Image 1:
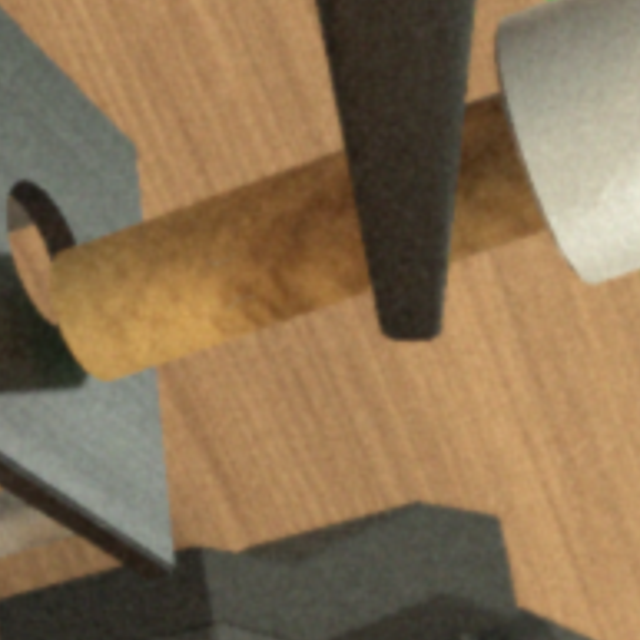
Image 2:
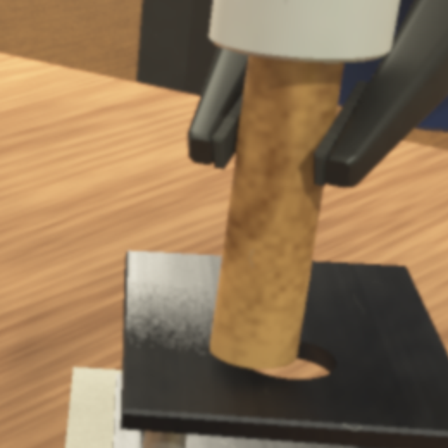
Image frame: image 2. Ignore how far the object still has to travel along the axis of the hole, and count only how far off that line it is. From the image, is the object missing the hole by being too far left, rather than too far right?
Yes

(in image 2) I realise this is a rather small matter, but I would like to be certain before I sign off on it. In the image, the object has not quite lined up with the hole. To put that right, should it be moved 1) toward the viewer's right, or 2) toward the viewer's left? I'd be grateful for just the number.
1

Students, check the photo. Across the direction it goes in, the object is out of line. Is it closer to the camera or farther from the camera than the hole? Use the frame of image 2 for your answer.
Closer

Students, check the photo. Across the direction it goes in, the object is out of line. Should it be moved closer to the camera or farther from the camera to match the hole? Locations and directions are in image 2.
Farther

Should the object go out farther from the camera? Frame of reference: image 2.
Yes

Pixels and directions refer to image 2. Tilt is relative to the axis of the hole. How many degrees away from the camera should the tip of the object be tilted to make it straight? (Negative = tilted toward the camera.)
2°

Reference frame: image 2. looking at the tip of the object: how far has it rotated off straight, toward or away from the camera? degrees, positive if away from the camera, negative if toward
-2°
